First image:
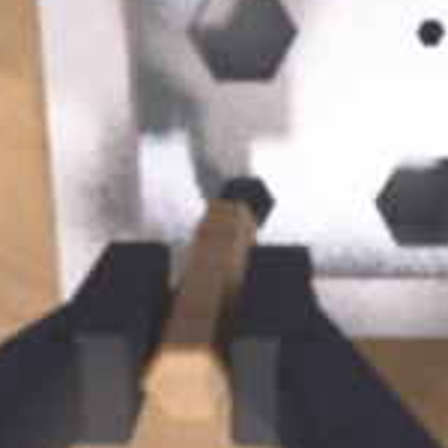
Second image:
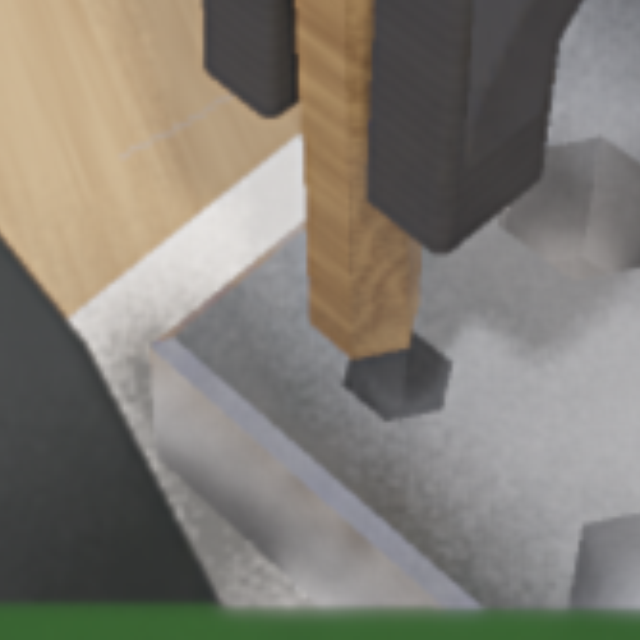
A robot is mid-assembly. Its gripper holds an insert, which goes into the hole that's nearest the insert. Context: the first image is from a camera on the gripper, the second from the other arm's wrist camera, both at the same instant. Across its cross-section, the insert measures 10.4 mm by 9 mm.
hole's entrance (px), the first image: (246, 202)
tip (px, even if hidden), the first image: (226, 226)
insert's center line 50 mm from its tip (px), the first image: (193, 356)
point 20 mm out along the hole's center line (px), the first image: (239, 233)
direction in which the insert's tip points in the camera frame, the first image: [-0.02, -0.34, 0.94]
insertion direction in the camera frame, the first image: [-0.02, -0.30, 0.95]
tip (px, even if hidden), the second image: (364, 316)
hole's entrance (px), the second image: (397, 373)
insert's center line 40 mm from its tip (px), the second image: (361, 46)
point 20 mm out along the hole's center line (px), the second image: (406, 250)
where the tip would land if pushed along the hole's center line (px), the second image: (362, 367)
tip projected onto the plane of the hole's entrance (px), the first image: (230, 213)
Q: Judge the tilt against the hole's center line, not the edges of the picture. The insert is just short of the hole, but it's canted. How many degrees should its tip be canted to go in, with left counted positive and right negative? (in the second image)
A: +2°
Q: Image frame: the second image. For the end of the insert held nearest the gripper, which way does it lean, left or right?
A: left
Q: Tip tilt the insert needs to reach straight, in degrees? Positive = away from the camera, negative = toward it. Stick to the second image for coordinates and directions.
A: -2°
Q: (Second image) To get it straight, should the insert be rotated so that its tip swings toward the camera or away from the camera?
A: Toward the camera
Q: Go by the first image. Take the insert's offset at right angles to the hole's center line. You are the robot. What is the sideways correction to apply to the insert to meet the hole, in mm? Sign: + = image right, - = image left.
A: +2.7 mm
